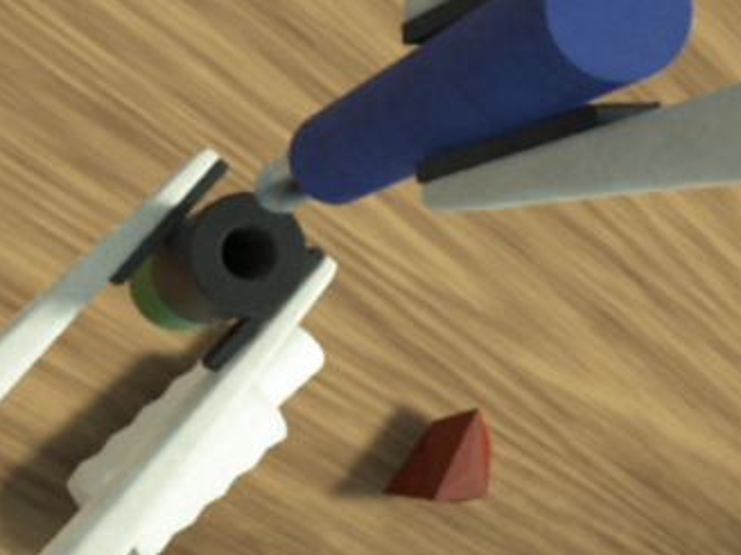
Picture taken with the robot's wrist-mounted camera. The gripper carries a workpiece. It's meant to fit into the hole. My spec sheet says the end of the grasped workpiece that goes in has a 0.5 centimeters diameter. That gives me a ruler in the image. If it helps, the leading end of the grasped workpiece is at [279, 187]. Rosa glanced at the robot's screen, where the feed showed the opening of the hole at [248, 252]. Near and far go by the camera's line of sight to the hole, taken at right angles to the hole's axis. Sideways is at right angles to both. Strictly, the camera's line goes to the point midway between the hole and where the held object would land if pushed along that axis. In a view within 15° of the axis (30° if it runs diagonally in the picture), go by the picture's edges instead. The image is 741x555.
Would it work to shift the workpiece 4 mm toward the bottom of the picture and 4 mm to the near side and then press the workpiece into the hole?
Yes. It's already straight, so go ahead.
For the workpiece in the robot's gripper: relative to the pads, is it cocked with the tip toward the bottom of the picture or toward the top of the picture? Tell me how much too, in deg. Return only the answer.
0 degrees
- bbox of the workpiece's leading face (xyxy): [253, 160, 305, 213]
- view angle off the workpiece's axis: 20 degrees
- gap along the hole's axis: 6 mm
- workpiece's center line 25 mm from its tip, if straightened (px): [380, 133]
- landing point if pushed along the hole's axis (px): [260, 197]
